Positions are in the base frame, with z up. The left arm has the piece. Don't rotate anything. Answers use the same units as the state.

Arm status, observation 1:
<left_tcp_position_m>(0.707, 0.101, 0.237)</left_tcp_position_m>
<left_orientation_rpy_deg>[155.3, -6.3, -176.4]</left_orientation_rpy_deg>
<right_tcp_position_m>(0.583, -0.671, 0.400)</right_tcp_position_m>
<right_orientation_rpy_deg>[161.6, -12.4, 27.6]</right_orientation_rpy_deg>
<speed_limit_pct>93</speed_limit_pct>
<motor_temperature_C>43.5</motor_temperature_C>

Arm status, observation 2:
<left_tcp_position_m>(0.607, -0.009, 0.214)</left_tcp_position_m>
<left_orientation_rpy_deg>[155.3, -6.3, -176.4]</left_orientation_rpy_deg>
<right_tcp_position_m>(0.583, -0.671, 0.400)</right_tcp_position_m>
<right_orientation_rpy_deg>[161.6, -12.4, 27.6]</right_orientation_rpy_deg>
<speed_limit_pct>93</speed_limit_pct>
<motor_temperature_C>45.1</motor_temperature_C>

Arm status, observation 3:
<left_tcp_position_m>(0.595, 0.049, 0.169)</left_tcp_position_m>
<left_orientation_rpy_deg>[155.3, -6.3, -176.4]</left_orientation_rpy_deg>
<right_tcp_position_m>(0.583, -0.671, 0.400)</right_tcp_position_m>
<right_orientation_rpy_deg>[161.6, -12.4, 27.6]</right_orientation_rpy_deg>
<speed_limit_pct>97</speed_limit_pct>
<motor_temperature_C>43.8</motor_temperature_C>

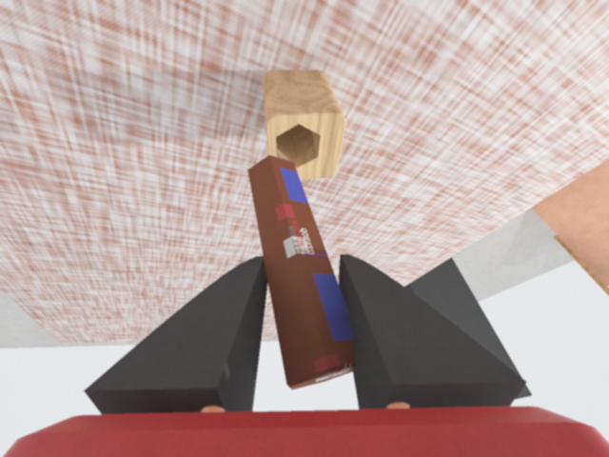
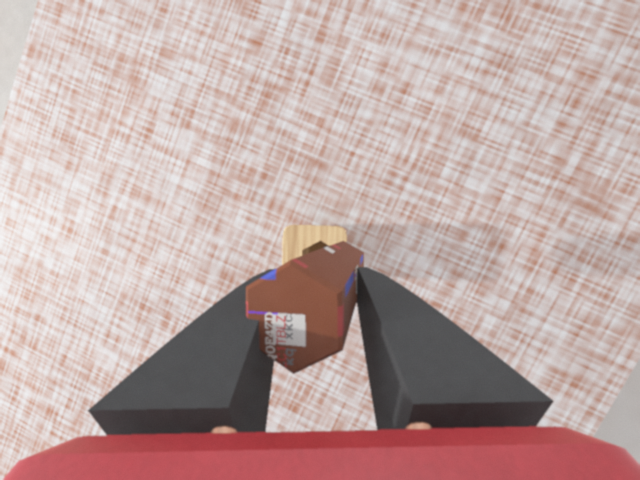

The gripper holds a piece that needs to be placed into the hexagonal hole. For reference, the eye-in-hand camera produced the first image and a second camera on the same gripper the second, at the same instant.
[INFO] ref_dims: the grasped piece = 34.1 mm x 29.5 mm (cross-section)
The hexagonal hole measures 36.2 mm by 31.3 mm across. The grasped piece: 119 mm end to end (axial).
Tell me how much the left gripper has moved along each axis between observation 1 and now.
(-0.112, -0.052, -0.068)

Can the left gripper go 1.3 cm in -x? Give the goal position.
(0.582, 0.049, 0.169)
